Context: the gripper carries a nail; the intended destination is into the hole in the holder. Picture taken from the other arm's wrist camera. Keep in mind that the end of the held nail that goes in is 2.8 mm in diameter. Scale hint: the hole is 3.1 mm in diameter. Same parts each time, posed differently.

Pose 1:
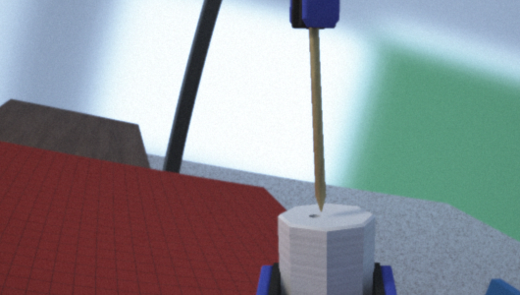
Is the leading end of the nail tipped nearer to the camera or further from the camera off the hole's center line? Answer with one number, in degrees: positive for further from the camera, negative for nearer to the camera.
-7
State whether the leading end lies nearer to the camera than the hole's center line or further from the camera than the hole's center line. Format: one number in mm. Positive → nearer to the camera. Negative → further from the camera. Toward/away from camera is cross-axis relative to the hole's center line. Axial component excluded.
1
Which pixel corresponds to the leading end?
(321, 211)
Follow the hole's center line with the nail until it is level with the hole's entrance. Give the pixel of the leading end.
(321, 217)

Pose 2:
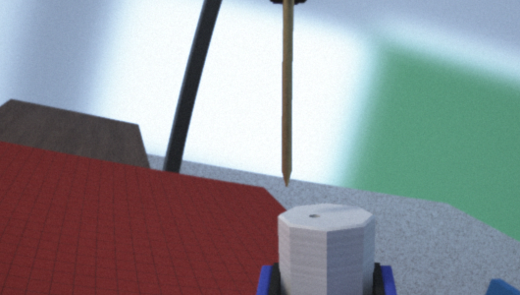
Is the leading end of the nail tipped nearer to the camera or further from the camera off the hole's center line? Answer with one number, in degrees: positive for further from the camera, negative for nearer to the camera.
4
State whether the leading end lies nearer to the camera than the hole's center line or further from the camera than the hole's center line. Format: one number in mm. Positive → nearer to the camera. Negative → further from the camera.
-2
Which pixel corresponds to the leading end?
(286, 186)
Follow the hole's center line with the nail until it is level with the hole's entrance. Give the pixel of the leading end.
(287, 214)

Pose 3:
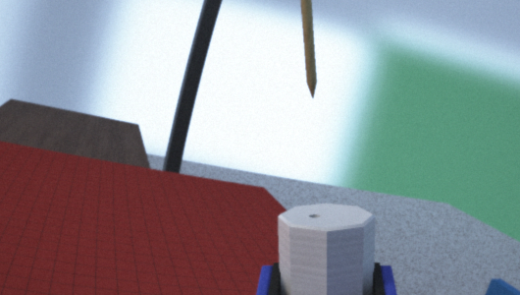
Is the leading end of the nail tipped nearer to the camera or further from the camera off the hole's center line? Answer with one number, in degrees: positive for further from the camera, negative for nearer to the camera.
1
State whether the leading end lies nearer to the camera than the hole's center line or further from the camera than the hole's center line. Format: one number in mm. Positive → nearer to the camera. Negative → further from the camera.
-2
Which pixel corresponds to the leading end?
(312, 98)
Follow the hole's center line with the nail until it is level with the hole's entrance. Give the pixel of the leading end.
(313, 214)

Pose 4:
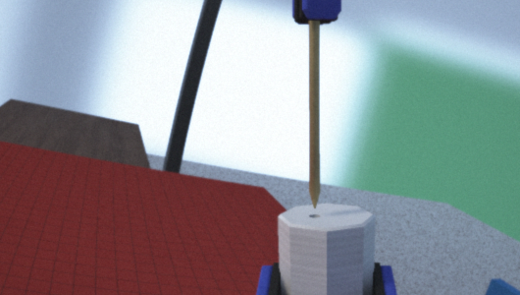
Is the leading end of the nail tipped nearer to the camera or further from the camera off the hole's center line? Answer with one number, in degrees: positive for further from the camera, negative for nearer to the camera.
0
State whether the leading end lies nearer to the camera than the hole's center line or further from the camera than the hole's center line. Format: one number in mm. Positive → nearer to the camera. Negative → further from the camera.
0
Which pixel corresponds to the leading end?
(314, 208)
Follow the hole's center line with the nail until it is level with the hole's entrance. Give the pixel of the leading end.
(314, 216)

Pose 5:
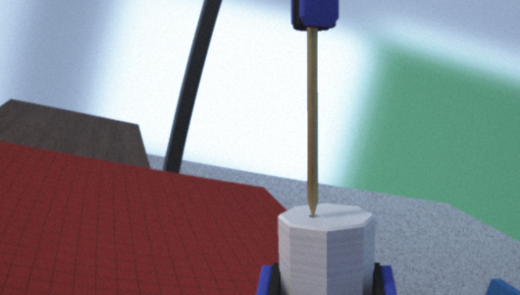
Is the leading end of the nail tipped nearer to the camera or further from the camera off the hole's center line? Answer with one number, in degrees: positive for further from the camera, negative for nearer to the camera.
0
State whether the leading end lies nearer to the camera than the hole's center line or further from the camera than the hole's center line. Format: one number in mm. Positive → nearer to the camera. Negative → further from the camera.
1
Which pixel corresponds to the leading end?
(312, 216)
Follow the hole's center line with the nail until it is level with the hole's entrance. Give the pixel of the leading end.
(312, 217)

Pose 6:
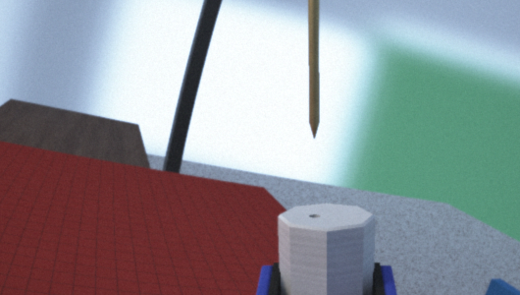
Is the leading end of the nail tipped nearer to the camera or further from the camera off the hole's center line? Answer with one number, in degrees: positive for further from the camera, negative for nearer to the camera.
-1
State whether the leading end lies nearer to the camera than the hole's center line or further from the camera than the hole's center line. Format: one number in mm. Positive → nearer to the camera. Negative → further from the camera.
0
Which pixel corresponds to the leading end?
(314, 139)
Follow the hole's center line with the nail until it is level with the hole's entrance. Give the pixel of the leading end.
(314, 216)
